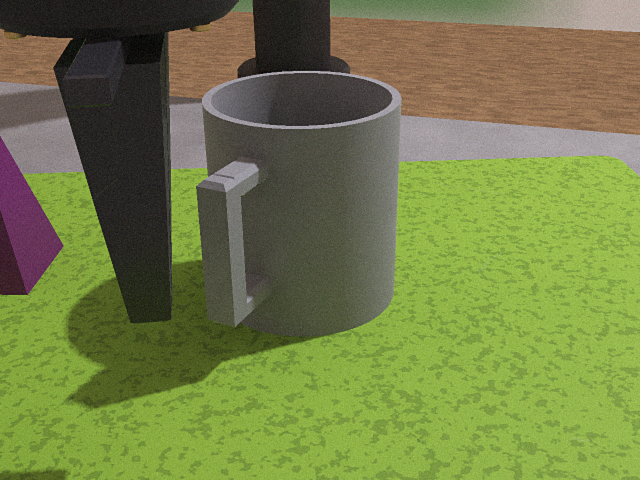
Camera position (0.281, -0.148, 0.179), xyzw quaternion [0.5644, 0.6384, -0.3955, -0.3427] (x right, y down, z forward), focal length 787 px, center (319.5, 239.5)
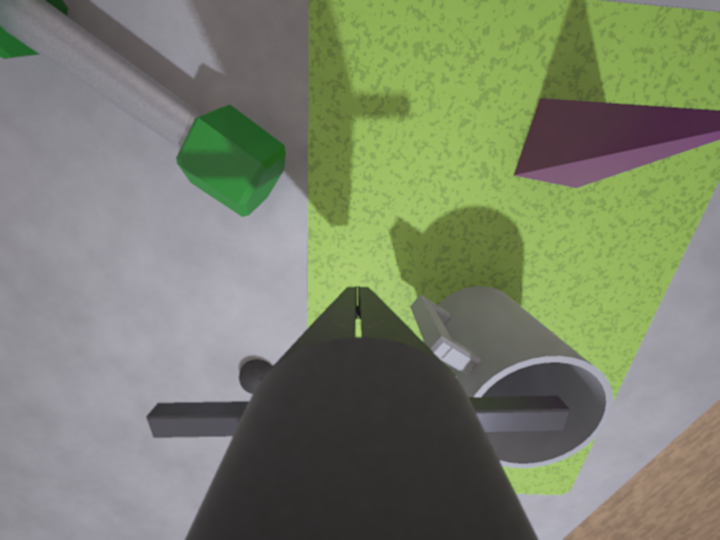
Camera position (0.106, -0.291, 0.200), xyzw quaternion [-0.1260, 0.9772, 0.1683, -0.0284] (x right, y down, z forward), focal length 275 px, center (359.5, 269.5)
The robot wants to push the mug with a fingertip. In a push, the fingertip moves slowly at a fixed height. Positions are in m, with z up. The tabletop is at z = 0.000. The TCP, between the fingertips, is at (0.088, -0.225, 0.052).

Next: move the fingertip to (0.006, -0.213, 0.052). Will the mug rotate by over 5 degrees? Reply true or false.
true

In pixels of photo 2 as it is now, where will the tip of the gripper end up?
(478, 340)

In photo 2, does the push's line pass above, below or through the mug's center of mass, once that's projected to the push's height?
Above it
